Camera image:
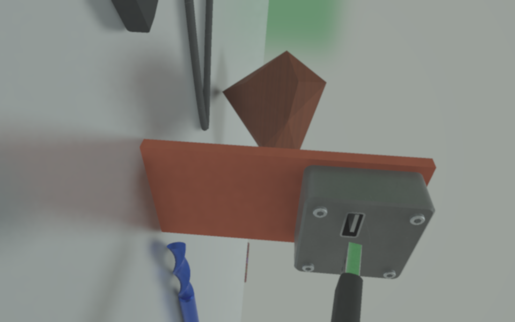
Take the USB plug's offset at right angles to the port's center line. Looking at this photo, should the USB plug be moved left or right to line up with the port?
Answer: It should be moved right.

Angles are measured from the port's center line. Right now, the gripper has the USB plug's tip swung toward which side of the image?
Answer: Right

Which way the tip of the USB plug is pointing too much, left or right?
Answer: It points too much to the right.

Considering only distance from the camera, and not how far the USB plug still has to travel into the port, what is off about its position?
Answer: It is too far from the camera

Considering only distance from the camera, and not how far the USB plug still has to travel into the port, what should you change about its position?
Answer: Move it closer to the camera

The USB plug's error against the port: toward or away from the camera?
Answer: Away
